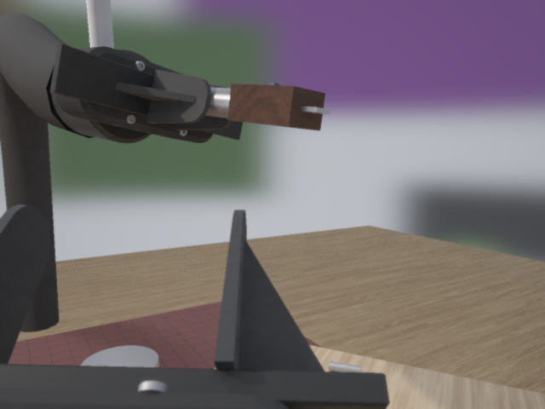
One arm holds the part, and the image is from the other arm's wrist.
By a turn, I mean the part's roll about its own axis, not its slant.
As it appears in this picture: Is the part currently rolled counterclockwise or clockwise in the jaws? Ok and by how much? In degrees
Counterclockwise, 8°

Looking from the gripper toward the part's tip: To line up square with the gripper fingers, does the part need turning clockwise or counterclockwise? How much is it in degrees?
Counterclockwise, 8°

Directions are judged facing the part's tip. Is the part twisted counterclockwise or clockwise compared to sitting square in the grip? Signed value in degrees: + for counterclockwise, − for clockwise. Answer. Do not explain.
8
